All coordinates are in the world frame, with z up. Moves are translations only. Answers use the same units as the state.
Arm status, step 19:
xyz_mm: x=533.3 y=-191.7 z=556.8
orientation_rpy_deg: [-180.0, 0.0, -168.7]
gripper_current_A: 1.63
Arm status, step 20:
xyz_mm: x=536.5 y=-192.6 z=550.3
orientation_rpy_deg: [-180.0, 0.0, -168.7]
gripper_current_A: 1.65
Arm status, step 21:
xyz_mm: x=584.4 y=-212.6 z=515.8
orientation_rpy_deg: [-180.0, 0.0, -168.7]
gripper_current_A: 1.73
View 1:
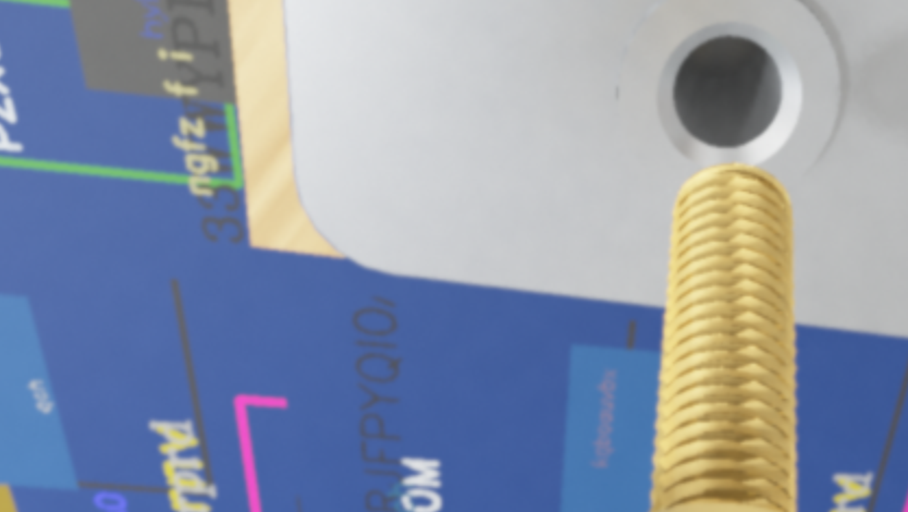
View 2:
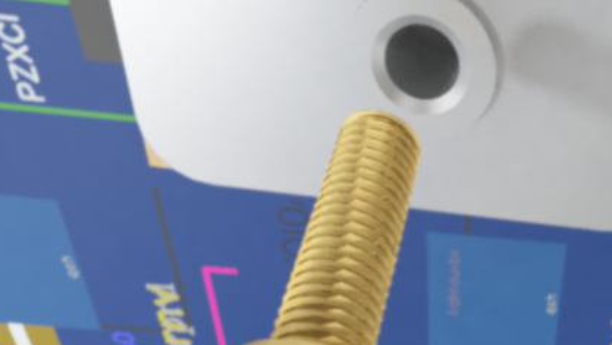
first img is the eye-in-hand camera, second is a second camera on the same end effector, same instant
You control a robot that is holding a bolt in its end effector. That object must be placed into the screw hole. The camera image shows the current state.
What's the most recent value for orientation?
[-180.0, 0.0, -168.7]
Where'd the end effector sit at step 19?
x=533.3 y=-191.7 z=556.8
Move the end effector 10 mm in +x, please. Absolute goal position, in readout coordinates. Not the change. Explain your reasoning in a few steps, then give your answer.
Now at x=584.4 y=-212.6 z=515.8
Move by x=10.0 y=0.0 z=0.0
x: 584.4 + 10.0 = 594.4
y: -212.6 + 0.0 = -212.6
z: 515.8 + 0.0 = 515.8
=> x=594.4 y=-212.6 z=515.8
